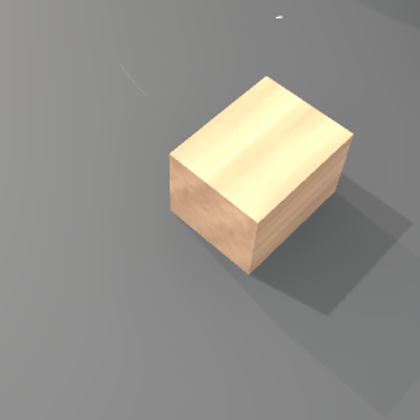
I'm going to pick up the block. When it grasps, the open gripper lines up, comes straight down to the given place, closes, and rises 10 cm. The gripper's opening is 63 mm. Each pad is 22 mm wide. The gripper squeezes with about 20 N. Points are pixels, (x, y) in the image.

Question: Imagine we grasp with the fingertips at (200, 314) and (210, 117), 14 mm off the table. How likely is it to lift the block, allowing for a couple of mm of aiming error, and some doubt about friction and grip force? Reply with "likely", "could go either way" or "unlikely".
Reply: unlikely
